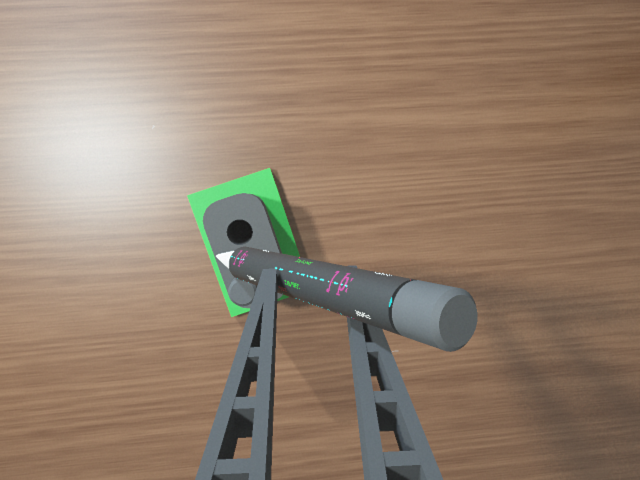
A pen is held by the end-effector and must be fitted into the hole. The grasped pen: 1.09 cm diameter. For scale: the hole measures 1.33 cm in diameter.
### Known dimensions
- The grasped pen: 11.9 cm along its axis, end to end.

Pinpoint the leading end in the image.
(217, 256)
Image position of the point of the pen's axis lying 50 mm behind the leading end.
(277, 272)
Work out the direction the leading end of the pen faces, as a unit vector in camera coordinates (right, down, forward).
[-0.51, -0.08, 0.86]
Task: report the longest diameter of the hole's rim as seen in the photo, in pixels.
26 px
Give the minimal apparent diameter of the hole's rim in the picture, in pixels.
26 px
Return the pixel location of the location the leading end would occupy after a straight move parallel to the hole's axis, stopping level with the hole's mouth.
(234, 238)
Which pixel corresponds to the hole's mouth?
(239, 232)
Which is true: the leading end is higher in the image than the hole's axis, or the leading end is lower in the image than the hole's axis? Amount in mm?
lower, 3.4 mm
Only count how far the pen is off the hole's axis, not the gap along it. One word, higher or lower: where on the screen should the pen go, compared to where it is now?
higher
